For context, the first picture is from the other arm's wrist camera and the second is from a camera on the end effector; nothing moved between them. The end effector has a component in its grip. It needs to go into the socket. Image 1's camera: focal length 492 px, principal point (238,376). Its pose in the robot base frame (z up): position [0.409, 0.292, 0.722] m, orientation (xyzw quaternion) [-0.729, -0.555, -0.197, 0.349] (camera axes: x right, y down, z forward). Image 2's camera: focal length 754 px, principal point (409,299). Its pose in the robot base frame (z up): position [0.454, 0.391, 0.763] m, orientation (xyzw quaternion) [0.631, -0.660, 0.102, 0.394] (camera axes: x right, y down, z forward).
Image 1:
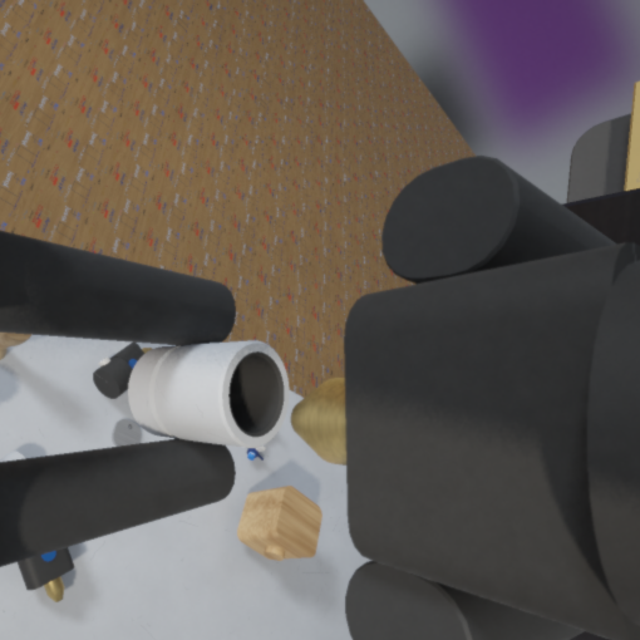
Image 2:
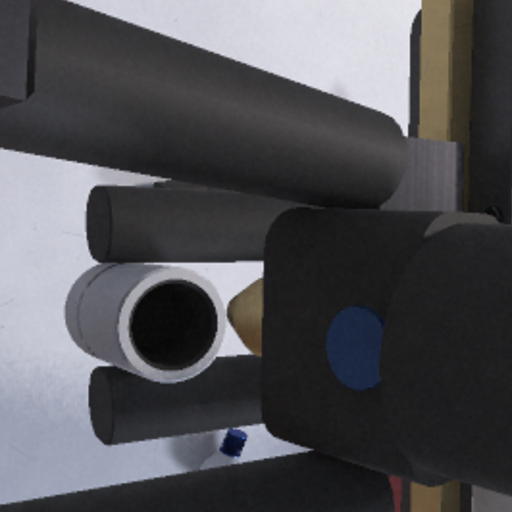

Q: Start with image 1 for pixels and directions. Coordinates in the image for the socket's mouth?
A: (258,394)
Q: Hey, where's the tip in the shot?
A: (303,418)
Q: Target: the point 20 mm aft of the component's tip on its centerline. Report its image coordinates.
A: (443,426)
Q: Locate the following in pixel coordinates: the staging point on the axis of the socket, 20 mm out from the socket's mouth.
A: (377,398)
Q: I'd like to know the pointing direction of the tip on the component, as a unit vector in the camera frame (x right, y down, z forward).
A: [-0.60, 0.03, 0.80]
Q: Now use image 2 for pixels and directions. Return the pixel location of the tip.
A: (240,311)
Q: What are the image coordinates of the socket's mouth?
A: (174,325)
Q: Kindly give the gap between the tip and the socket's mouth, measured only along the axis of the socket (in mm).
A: 11.5
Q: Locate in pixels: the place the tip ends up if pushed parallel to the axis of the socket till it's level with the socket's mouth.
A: (202,304)
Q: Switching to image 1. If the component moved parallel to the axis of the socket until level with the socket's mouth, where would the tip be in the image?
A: (239,414)
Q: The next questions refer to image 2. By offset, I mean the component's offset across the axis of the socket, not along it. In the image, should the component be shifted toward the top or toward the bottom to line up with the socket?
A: Toward the bottom
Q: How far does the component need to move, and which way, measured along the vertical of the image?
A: 3.8 mm toward the bottom
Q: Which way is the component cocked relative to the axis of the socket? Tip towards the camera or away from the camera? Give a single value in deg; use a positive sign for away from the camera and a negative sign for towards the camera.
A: -10
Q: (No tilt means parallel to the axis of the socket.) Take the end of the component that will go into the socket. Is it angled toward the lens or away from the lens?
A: Toward the lens
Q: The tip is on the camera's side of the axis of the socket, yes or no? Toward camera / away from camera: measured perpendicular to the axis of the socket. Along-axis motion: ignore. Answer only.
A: No
